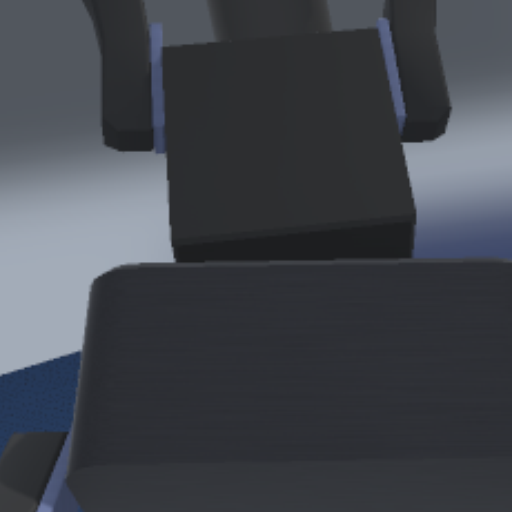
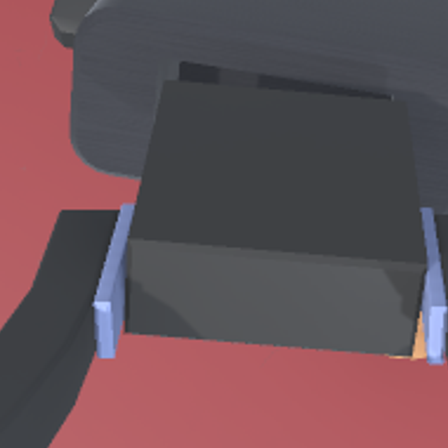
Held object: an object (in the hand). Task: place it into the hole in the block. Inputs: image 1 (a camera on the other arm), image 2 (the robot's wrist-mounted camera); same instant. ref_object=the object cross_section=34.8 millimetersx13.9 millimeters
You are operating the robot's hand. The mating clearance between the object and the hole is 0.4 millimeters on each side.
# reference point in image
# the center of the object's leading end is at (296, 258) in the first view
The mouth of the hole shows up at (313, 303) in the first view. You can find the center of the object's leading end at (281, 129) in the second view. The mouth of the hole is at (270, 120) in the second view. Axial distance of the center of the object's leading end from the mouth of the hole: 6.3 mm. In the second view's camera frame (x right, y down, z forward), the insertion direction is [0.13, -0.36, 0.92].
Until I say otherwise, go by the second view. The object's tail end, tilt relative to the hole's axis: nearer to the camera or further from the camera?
further

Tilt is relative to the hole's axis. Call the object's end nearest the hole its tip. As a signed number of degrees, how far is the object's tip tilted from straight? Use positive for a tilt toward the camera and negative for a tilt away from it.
+1.8°

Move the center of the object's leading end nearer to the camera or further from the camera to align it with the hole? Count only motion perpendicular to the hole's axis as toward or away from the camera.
further

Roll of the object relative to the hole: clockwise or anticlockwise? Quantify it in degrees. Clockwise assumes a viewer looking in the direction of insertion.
1.3° anticlockwise

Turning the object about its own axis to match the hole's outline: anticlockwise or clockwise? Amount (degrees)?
1.3° clockwise

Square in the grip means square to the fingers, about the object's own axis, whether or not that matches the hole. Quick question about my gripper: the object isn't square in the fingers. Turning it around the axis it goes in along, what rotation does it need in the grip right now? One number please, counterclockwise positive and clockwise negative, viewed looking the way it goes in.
5.3°

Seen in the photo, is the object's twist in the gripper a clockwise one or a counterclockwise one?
It's a clockwise twist.
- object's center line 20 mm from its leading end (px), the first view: (283, 151)
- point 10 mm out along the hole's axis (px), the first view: (313, 243)
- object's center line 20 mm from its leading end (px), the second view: (277, 209)
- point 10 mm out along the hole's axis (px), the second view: (260, 151)
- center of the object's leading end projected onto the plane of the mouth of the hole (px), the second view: (287, 110)
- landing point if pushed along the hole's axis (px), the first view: (296, 296)

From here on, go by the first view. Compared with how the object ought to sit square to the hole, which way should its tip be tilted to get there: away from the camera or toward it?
Away from the camera

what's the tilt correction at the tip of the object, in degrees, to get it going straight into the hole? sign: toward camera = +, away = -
-3.2°
